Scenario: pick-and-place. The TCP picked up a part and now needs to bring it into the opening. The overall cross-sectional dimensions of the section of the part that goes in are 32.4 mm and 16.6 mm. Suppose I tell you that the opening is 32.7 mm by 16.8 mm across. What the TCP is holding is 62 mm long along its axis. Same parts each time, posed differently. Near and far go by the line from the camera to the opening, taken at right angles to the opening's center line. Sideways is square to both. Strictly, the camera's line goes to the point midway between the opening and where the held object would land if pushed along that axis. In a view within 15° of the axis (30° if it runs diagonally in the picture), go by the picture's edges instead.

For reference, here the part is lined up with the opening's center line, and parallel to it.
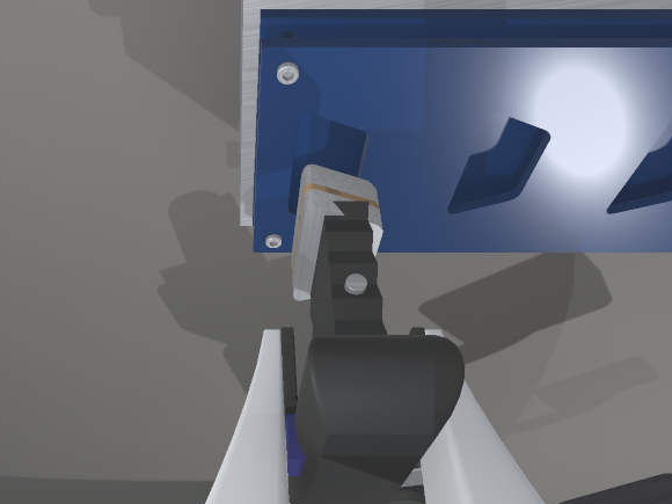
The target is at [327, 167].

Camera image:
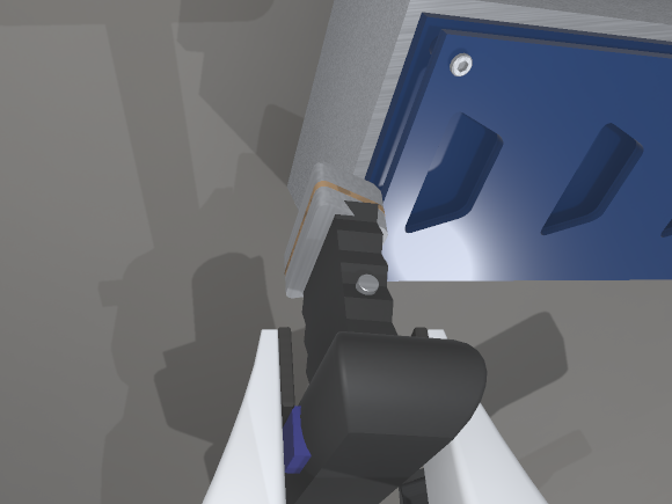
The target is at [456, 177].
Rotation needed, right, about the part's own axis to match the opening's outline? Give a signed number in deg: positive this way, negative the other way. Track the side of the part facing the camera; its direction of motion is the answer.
3
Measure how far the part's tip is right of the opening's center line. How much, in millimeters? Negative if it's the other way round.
-27.3

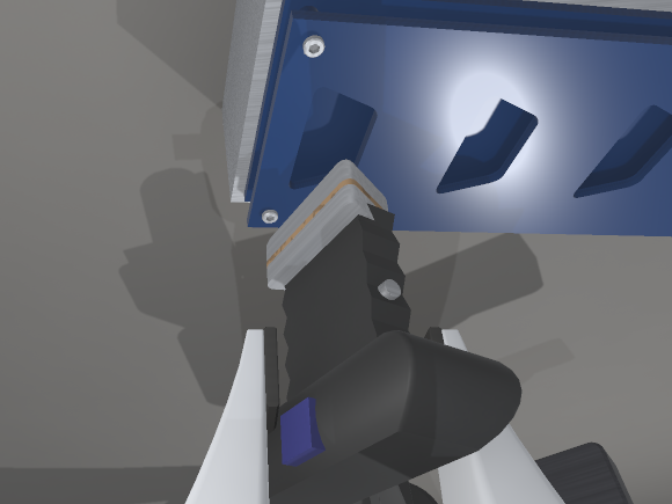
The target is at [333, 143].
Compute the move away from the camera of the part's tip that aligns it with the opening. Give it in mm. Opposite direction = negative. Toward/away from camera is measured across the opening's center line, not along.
2.0
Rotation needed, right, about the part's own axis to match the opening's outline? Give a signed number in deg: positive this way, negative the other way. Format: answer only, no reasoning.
-21
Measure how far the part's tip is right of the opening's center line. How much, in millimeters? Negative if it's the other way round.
-4.0

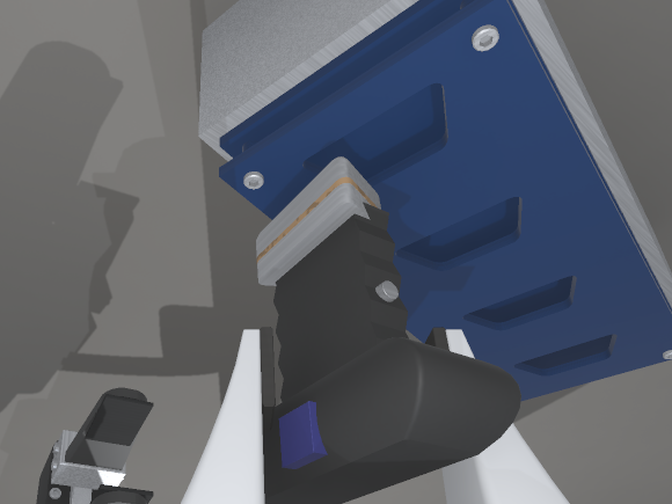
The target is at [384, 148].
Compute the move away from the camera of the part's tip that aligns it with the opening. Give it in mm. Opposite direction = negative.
-9.4
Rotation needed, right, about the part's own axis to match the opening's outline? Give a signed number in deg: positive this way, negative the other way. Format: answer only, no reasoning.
18
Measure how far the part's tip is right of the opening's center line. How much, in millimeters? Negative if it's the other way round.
-15.0

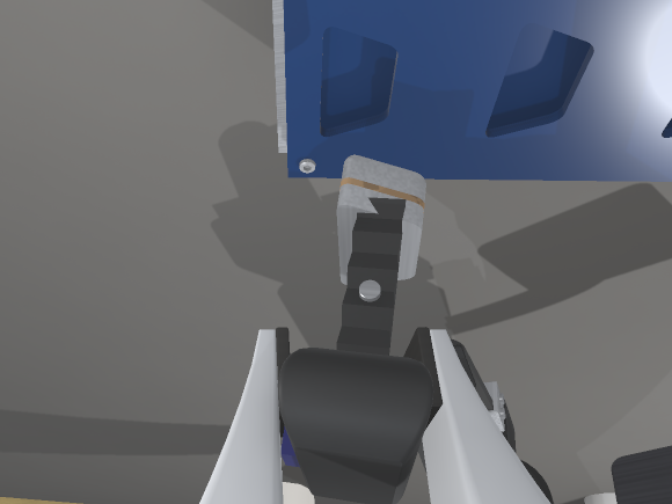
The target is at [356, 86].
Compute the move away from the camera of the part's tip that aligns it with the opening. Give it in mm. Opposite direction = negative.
-4.5
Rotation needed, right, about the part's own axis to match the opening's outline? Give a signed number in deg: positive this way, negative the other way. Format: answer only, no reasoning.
4
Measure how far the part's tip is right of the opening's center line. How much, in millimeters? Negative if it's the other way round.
6.0

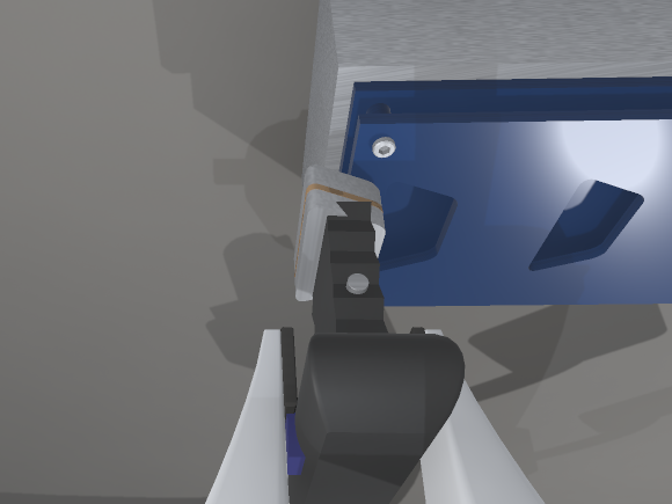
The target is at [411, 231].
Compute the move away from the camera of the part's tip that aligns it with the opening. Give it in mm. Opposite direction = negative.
10.9
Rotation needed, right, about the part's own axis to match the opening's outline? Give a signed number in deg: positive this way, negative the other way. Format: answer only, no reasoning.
-1
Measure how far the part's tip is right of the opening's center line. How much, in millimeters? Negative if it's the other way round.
-16.5

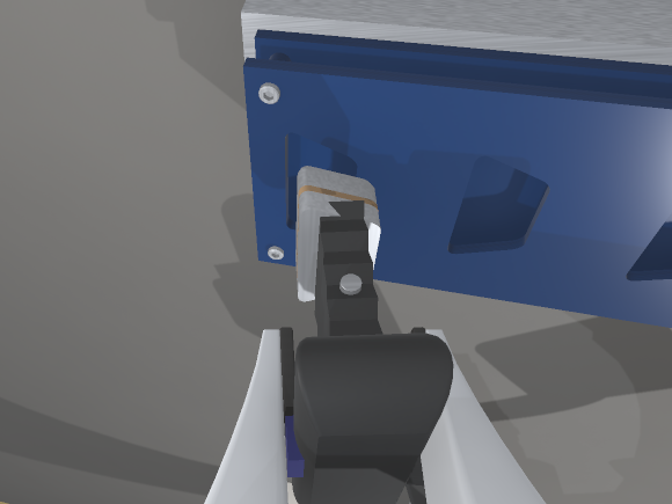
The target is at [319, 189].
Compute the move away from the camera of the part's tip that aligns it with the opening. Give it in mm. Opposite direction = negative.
4.3
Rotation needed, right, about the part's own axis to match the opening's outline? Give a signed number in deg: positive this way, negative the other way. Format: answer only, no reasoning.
-1
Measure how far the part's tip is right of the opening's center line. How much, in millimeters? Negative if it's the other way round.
4.4

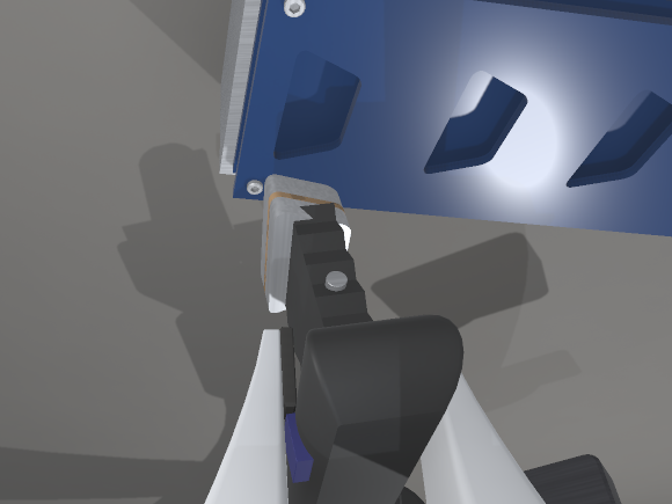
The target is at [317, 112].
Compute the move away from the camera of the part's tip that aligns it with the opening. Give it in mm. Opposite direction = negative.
-5.7
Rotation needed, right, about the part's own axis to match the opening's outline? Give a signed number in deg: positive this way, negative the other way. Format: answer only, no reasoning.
7
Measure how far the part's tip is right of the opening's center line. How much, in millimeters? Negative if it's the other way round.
-7.0
